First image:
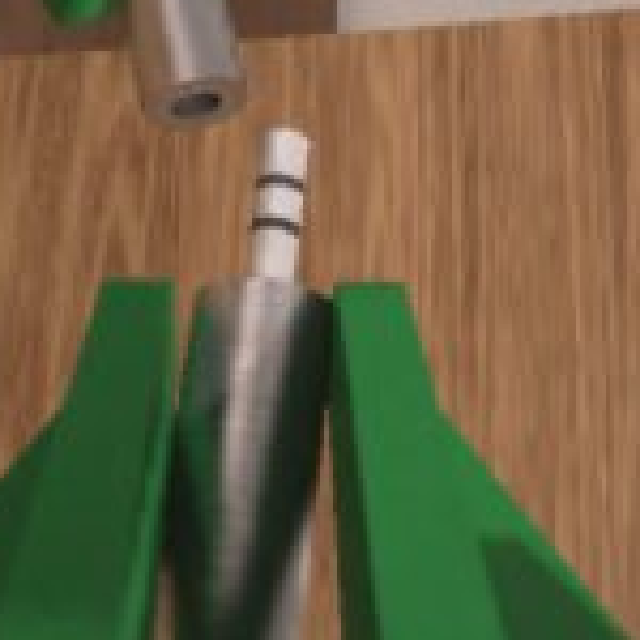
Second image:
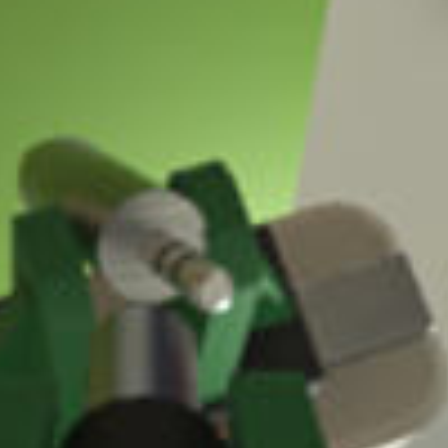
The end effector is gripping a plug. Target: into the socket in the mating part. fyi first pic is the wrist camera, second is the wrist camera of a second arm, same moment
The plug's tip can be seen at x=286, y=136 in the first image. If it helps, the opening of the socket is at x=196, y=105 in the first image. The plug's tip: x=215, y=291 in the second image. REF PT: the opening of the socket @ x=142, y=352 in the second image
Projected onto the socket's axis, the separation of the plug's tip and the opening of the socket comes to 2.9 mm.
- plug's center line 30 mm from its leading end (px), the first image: x=236, y=527
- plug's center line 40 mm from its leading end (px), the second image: x=70, y=186
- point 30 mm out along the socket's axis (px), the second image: x=140, y=201
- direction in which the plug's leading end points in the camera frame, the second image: [0.30, 0.06, -0.95]
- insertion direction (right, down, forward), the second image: [-0.02, 0.23, -0.97]
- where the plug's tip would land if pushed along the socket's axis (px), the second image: x=217, y=309
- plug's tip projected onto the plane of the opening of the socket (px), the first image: x=277, y=103

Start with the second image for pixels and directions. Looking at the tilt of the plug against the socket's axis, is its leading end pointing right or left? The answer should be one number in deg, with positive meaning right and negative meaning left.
19

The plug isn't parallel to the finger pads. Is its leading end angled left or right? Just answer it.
right

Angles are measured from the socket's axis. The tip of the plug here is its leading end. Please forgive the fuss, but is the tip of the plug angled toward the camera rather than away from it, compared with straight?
Yes

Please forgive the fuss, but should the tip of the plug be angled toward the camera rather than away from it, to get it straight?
No

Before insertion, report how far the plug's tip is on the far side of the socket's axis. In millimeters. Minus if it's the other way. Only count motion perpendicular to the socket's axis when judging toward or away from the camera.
-3.2

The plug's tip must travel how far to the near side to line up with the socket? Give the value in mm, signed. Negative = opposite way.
-3.2

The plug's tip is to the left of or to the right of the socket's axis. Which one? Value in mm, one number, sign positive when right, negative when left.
5.9

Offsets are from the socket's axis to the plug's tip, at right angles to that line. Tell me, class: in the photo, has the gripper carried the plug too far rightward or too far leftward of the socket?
It has carried it too far rightward.

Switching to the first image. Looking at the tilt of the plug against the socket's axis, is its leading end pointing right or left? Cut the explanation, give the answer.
right

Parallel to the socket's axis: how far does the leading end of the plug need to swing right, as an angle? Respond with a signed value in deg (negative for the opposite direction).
-20
